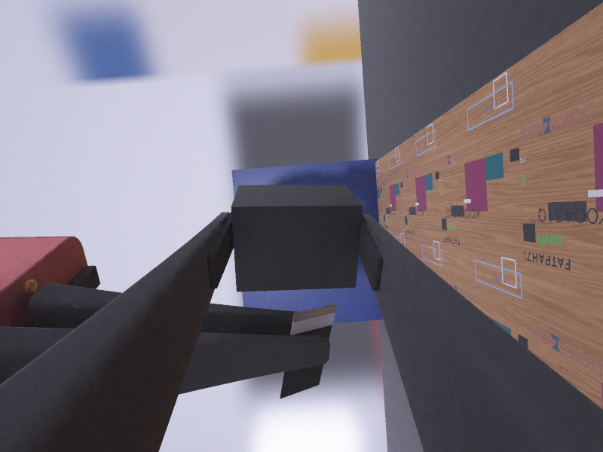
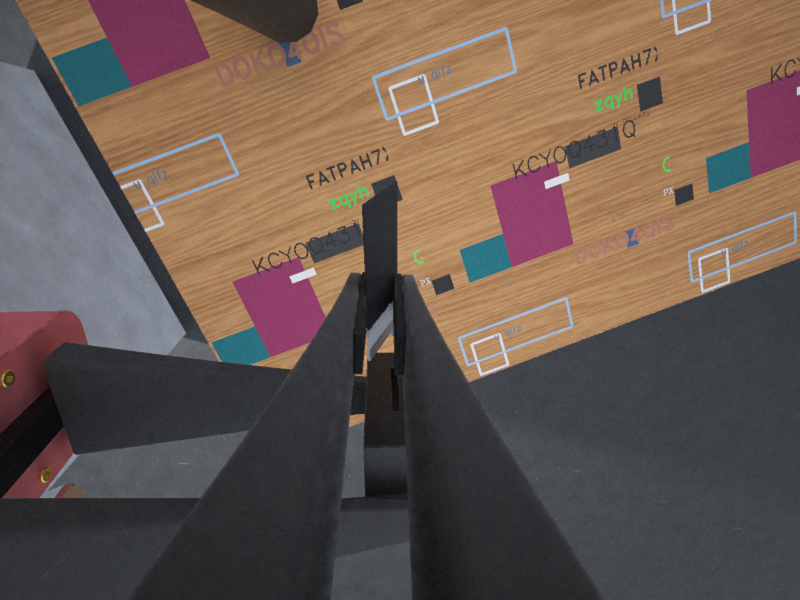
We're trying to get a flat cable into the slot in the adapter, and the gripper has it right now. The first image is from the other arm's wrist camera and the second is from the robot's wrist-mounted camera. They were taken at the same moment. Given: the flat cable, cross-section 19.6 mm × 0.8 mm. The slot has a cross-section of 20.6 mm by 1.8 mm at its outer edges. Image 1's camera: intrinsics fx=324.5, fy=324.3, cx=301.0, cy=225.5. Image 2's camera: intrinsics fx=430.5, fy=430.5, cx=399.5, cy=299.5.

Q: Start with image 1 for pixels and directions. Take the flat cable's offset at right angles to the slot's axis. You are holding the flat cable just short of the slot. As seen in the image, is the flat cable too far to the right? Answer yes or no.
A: Yes

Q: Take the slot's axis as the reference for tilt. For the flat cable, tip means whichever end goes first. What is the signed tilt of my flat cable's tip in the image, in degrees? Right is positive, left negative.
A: 7°

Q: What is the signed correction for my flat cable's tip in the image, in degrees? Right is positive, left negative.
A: -7°

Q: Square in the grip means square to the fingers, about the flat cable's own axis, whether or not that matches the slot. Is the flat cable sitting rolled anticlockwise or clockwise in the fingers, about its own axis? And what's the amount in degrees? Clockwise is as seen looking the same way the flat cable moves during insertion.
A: 23 deg clockwise

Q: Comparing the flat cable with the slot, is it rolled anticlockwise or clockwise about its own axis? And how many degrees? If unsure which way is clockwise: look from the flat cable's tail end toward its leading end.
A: 24 deg clockwise

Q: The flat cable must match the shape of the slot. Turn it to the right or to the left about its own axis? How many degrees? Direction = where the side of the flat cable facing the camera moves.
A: 24 deg left

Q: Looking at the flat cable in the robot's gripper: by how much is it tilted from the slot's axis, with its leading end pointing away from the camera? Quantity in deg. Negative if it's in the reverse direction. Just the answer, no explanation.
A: 1

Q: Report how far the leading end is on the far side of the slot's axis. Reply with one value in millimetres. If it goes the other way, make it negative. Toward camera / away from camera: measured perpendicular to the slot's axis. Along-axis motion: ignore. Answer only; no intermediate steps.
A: -2.1

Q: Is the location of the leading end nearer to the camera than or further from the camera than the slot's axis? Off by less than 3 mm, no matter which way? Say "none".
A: none
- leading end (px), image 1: (316, 308)
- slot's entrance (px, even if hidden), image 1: (300, 278)
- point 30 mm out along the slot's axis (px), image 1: (299, 341)
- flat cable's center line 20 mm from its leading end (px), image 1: (308, 349)
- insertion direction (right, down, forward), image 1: [0.02, -0.93, -0.37]
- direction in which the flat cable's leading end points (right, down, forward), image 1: [0.15, -0.93, -0.35]
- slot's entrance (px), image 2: (394, 387)
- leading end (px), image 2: (383, 340)
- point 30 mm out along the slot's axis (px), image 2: (394, 290)
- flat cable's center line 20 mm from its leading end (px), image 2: (382, 279)
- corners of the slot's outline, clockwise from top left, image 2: (390, 367), (396, 367), (399, 410), (392, 410)
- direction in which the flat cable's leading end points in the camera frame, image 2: [-0.01, 0.85, 0.52]
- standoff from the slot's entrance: 11.8 mm
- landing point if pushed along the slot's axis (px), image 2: (384, 375)
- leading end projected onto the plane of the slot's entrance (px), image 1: (317, 282)
